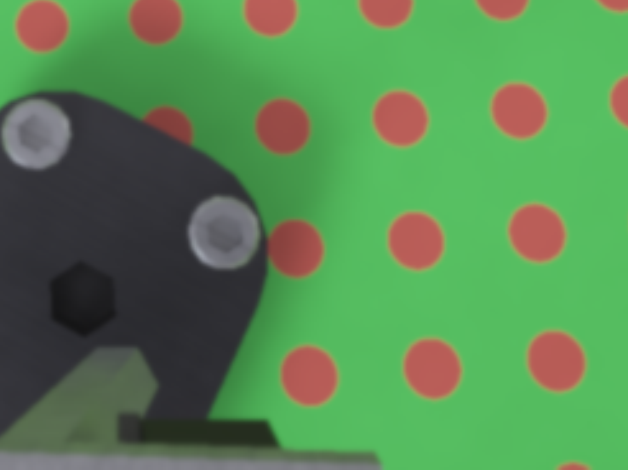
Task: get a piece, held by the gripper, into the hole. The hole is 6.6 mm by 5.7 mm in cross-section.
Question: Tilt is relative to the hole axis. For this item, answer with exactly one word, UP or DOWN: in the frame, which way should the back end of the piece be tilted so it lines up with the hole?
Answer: DOWN

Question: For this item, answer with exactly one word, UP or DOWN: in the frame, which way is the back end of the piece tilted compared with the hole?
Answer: UP

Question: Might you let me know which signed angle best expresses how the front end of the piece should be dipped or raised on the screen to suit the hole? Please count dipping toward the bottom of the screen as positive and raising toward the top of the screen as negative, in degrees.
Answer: -3°

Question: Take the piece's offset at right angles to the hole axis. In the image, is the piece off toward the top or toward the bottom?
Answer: Bottom

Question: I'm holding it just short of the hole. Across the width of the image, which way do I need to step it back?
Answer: To the left.

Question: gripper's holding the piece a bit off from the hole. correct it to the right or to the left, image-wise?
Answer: to the left

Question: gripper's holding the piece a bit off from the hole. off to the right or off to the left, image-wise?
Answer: to the right

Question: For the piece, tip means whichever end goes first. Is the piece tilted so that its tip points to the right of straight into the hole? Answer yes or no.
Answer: yes

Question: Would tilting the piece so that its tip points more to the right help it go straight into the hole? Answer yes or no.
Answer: no

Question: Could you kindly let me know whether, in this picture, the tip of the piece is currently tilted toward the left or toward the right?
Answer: The tip is tilted toward the right.
